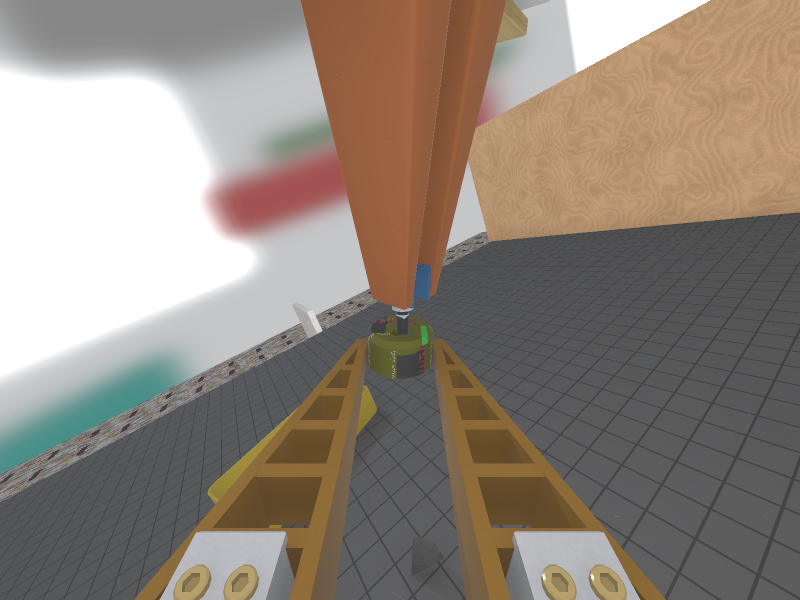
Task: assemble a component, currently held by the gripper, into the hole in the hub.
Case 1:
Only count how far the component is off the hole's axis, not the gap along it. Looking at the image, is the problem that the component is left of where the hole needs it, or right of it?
It's right of it.
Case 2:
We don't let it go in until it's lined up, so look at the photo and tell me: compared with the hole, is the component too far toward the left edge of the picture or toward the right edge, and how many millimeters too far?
Toward the right edge, 2.4 mm
